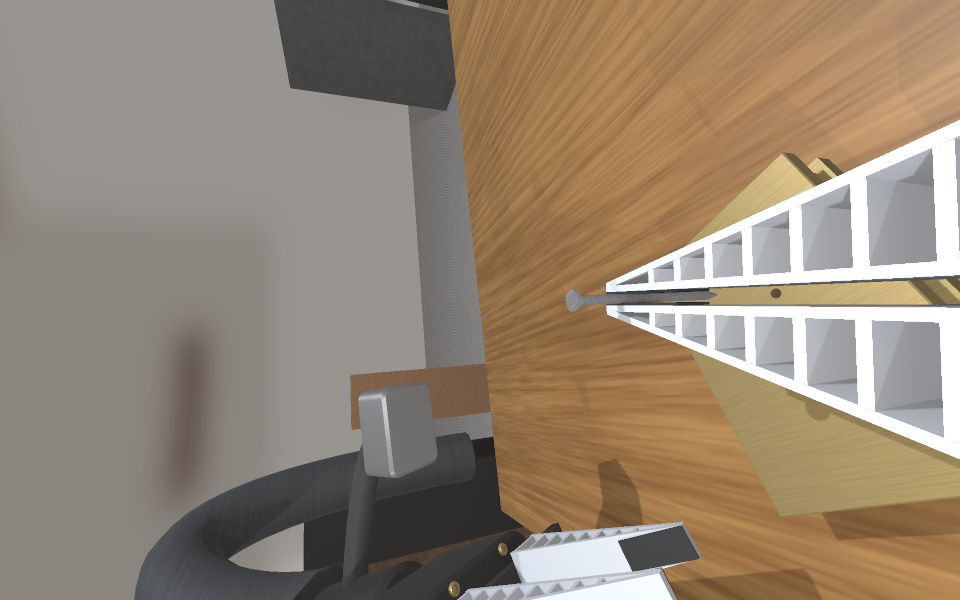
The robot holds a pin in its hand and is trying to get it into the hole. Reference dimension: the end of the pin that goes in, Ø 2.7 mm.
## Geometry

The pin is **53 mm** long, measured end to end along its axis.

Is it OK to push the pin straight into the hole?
Yes. It's lined up and straight, so slide it straight in.
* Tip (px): (716,294)
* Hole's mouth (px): (775,293)
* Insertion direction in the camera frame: [0.94, -0.02, 0.33]
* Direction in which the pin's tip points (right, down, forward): [0.94, -0.03, 0.33]
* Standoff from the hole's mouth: 27.4 mm
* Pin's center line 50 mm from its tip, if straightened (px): (581,298)
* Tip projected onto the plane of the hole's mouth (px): (776,293)
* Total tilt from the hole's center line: 1 deg
